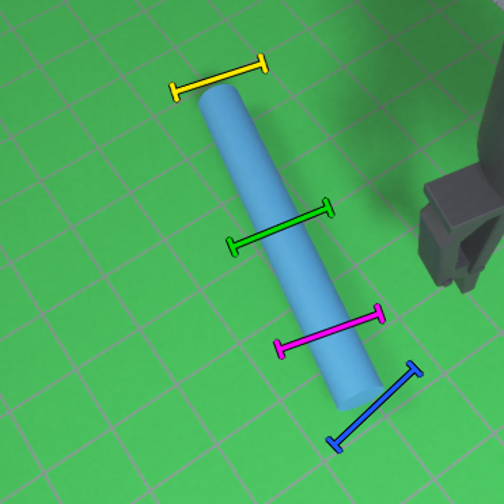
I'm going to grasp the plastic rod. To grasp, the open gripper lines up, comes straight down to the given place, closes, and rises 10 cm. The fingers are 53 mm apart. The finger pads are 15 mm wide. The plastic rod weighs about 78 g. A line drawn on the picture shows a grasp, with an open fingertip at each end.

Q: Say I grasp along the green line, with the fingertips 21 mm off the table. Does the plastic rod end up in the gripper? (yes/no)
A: no
